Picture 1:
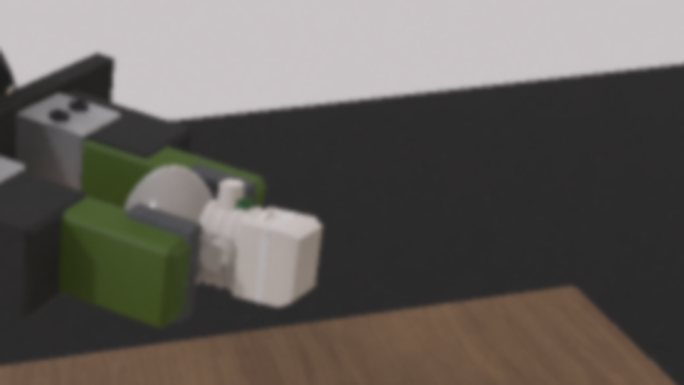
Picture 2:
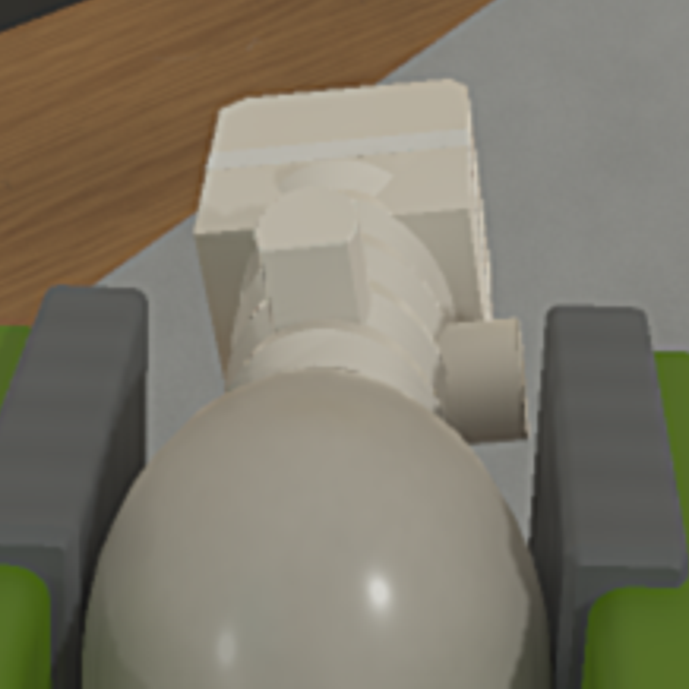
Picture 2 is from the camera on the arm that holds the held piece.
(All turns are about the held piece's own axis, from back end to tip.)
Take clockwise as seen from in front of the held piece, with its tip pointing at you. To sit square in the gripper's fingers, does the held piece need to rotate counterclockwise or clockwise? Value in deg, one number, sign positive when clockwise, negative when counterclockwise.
-9

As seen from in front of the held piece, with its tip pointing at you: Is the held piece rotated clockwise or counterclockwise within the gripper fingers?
clockwise

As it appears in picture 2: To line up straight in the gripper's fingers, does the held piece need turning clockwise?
yes
